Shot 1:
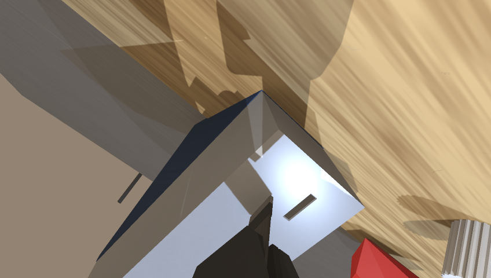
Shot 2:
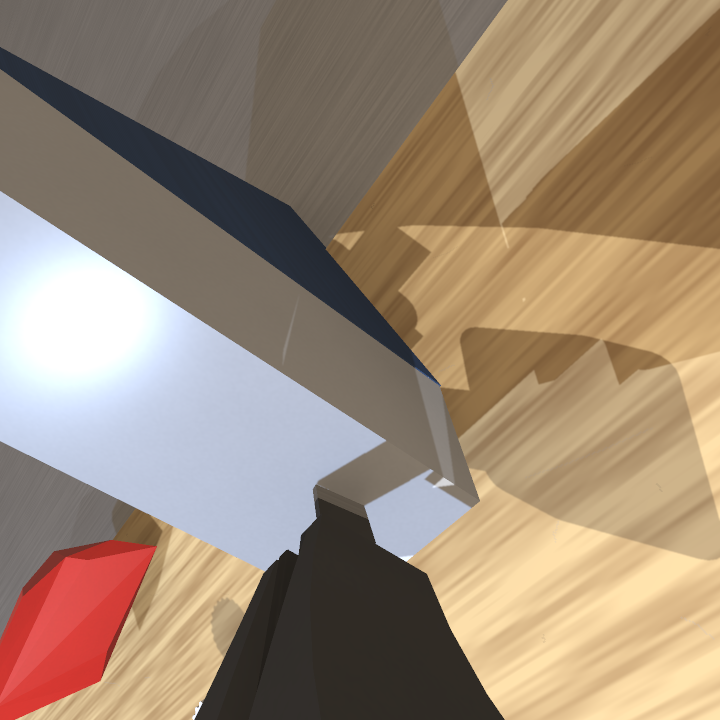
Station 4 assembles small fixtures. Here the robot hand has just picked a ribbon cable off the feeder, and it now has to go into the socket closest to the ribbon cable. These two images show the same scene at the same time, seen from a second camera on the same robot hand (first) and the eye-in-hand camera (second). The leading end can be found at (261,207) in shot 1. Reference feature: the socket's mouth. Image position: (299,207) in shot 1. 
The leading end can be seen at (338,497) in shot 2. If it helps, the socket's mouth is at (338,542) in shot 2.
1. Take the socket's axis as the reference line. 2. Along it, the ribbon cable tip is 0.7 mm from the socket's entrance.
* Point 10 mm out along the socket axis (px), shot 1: (308,233)
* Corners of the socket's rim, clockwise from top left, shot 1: (284,216), (310,194), (315,198), (288,220)
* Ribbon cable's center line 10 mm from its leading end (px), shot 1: (258,227)
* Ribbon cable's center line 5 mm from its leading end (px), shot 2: (342,514)
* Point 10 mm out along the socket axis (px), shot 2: (337,592)
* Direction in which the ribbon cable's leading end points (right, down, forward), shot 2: [-0.14, -0.26, 0.95]
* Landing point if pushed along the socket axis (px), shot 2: (338,494)
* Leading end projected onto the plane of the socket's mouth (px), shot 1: (261,205)

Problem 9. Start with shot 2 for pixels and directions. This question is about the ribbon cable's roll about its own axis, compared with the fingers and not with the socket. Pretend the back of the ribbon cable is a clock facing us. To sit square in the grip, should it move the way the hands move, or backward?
It should move the way the hands move, 7°.

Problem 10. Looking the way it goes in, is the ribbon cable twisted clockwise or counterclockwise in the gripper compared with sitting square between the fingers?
It's twisted counterclockwise in the gripper.

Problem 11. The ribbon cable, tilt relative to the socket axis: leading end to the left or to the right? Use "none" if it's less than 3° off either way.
Left

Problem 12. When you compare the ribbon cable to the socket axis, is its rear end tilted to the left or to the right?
Right

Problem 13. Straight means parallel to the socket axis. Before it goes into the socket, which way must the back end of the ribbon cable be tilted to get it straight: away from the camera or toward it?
The back end must be tilted 12° away from the camera.

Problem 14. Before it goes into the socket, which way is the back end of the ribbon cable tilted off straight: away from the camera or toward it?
The back end is tilted 12° toward the camera.

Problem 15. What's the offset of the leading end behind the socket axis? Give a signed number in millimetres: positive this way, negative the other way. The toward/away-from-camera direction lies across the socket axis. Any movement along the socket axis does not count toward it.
-11.5

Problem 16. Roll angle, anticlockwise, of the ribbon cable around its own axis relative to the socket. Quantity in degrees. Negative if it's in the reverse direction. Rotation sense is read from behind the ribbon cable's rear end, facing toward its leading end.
7

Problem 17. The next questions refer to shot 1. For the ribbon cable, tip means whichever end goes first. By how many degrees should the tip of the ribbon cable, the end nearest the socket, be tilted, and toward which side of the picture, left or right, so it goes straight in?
8° to the left

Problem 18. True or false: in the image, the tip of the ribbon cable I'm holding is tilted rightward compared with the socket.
True
